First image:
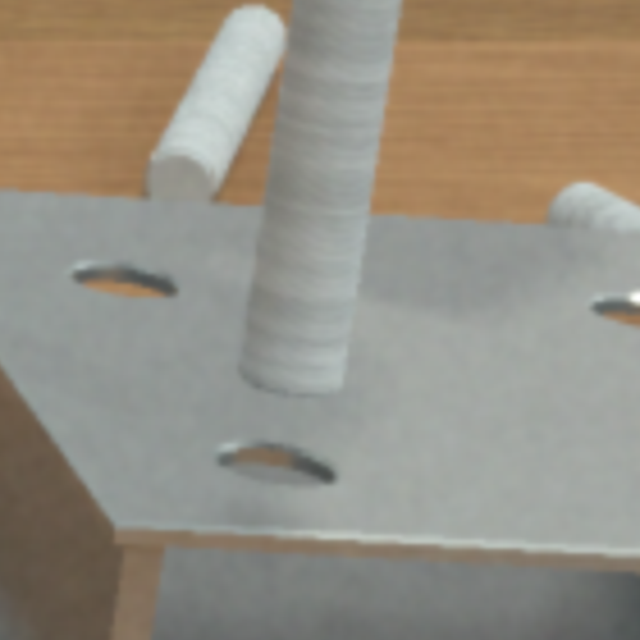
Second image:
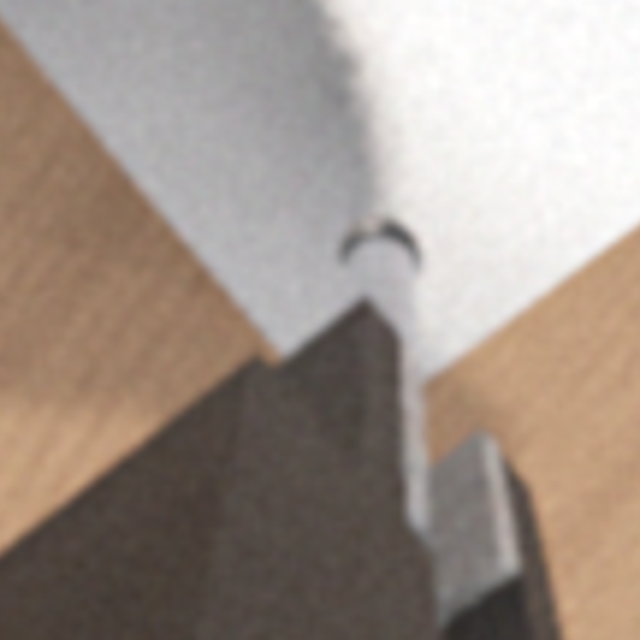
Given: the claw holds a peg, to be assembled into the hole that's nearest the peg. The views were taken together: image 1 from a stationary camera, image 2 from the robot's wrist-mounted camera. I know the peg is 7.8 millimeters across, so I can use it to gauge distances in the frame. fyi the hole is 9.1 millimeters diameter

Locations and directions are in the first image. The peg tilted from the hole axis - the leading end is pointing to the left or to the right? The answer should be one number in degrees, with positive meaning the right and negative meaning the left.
0
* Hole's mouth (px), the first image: (277, 463)
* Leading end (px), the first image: (288, 384)
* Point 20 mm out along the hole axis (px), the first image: (315, 211)
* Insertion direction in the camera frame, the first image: [-0.10, 0.96, 0.26]
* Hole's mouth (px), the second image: (380, 258)
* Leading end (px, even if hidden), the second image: (379, 272)
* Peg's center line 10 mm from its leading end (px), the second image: (379, 297)
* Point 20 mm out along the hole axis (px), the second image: (379, 308)
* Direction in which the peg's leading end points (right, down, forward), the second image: [0.00, -0.23, 0.97]
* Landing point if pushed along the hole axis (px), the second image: (379, 257)
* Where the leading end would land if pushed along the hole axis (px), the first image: (276, 463)
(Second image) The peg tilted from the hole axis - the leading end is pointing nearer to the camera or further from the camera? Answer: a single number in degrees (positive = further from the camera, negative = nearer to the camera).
0
